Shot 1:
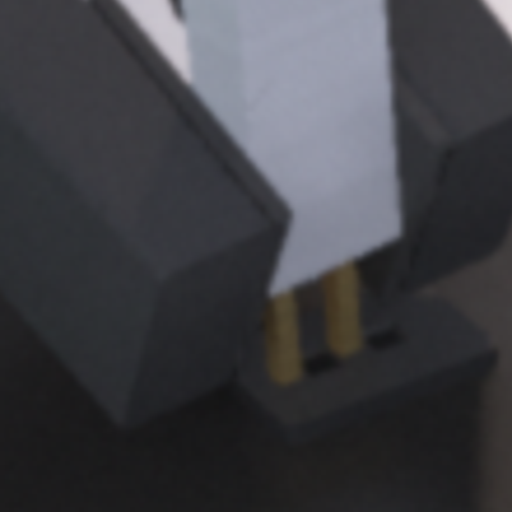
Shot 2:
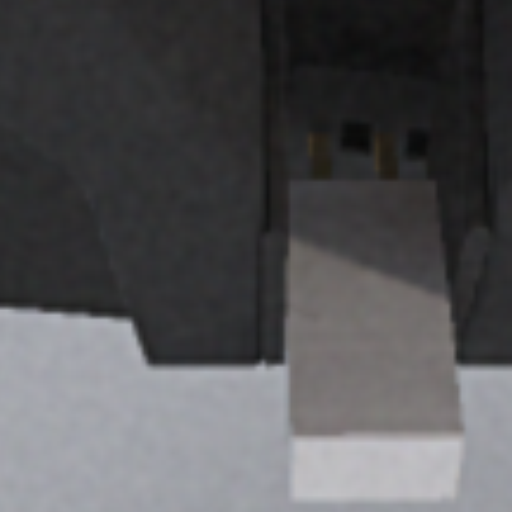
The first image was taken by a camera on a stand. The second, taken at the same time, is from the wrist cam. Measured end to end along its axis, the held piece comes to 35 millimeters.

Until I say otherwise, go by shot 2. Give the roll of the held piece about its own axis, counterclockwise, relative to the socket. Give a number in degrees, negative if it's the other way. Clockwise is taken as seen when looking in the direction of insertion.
+7
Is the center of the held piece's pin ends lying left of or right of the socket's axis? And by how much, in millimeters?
3 mm left
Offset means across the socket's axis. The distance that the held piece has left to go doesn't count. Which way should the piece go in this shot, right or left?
It should go right.
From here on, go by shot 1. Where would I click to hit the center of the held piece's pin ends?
x=315, y=362
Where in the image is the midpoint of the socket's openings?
x=352, y=348
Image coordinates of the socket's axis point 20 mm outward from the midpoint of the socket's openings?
x=331, y=87
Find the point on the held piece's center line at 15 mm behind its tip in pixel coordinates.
x=298, y=168
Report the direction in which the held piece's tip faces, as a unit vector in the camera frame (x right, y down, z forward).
[0.10, 0.80, 0.59]
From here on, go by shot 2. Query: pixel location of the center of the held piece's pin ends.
x=351, y=140
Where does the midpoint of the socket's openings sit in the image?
x=389, y=141
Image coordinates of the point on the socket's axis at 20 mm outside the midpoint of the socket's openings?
x=405, y=313
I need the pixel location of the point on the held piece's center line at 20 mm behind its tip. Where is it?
x=364, y=313
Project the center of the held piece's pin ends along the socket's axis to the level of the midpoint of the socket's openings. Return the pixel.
x=351, y=139
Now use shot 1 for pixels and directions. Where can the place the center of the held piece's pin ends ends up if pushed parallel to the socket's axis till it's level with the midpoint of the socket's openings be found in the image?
x=315, y=364
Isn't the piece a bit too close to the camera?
Yes
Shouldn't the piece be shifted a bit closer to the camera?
No
